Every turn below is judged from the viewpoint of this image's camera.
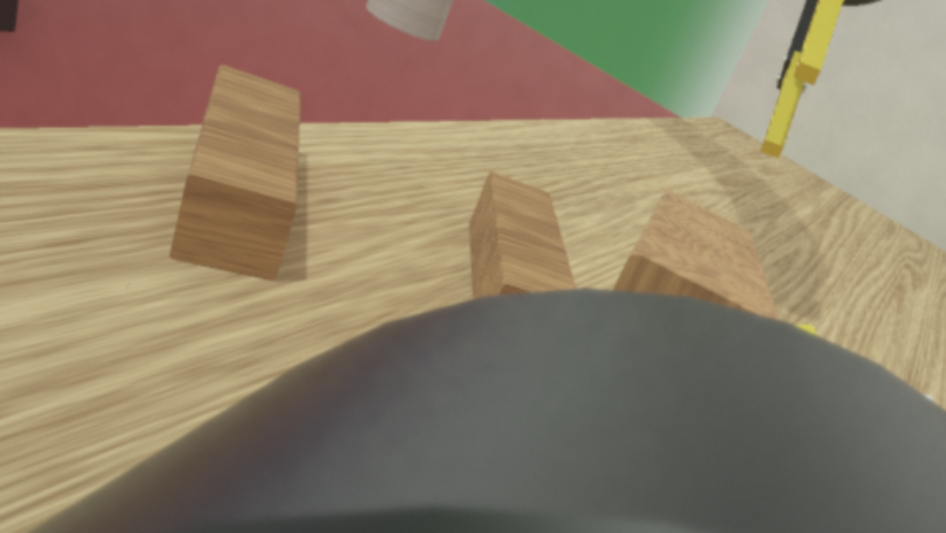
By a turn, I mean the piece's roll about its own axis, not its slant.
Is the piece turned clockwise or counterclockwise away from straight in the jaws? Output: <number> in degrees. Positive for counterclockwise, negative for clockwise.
-27.4
